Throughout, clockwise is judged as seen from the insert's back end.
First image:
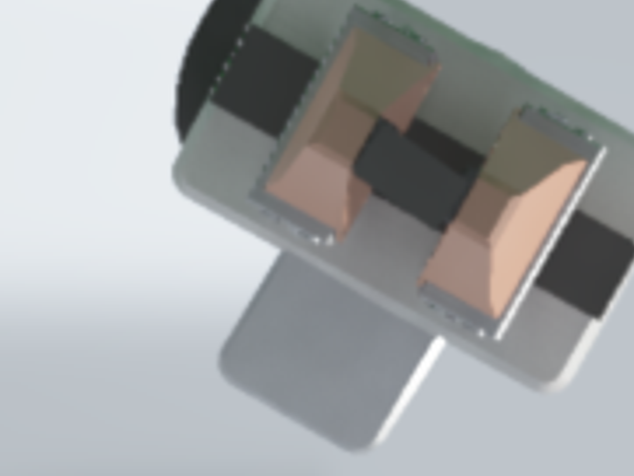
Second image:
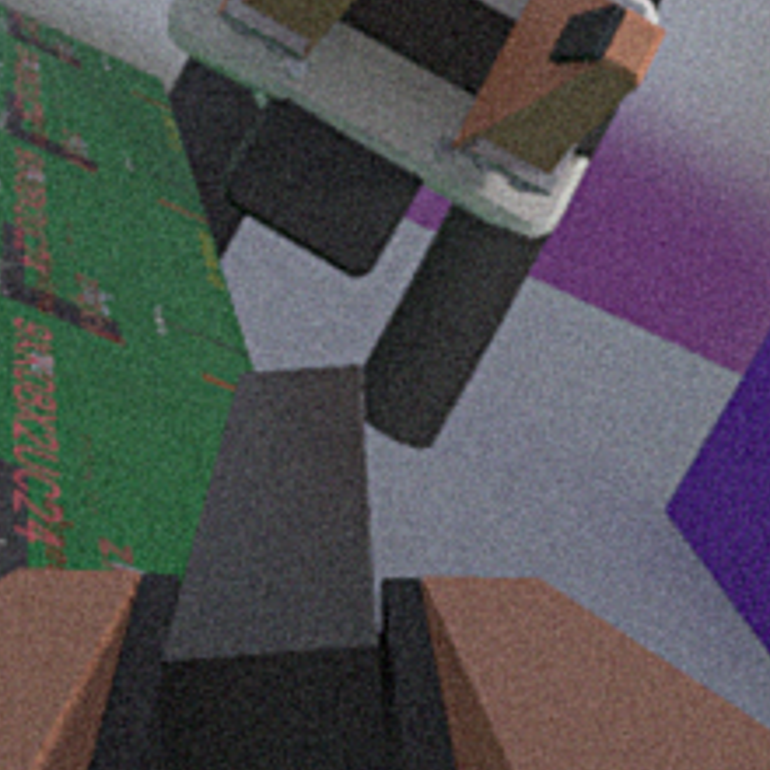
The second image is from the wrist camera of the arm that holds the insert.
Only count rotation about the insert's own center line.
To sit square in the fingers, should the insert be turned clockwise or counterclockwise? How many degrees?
clockwise, 5.5°
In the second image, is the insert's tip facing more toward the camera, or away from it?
away
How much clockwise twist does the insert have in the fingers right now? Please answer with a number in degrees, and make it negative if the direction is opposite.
-5.5
